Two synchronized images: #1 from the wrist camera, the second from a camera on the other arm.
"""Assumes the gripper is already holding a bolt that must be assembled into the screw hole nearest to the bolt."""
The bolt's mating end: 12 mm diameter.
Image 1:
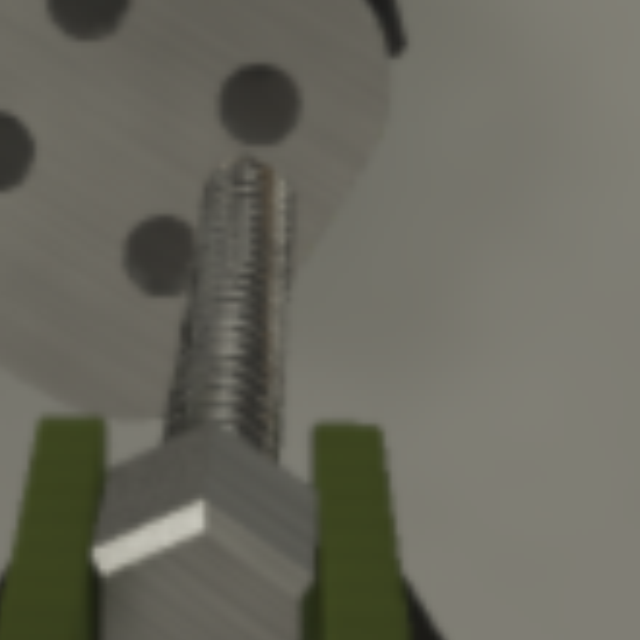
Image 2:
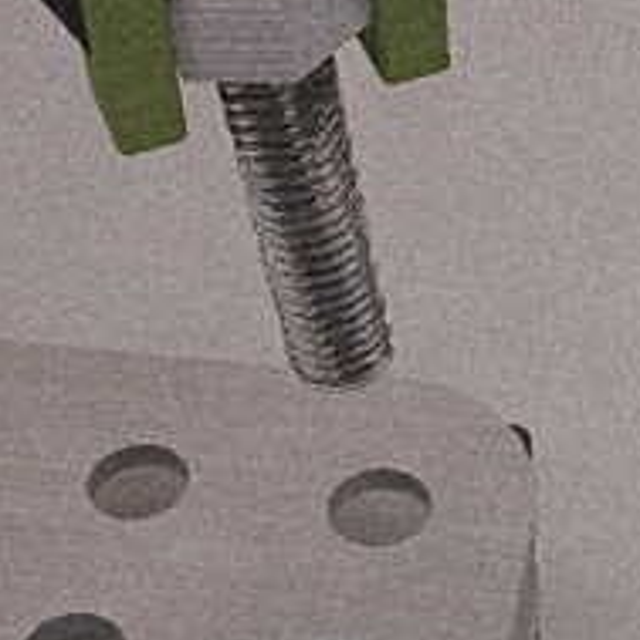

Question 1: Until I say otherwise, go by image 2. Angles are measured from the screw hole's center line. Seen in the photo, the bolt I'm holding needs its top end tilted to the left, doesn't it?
No
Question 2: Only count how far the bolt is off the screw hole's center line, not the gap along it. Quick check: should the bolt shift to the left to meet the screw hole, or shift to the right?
It should shift to the right.
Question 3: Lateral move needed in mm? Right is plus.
2.1 mm
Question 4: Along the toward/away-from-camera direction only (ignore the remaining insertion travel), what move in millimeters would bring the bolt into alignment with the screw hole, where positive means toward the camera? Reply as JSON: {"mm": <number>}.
{"mm": 1.6}
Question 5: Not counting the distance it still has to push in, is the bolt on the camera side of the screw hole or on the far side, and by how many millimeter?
On the far side, 1.6 mm.
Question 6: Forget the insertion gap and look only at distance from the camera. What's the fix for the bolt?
Move it toward the camera.
